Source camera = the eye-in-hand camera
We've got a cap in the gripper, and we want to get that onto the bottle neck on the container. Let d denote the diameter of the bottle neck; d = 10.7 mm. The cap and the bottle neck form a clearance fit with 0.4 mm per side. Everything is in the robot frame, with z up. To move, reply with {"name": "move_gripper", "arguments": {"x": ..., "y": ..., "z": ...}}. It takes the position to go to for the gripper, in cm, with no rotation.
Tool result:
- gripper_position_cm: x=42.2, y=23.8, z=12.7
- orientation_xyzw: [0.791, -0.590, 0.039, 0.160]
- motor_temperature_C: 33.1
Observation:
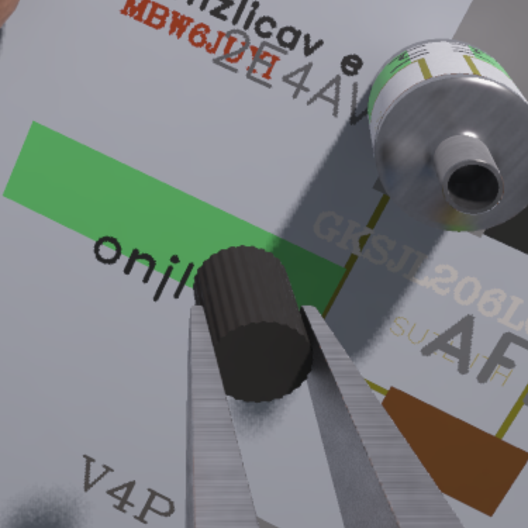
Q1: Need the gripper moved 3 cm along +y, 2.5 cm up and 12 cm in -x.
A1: {"name": "move_gripper", "arguments": {"x": 30.2, "y": 26.8, "z": 15.2}}
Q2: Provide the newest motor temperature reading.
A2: 33.1 C
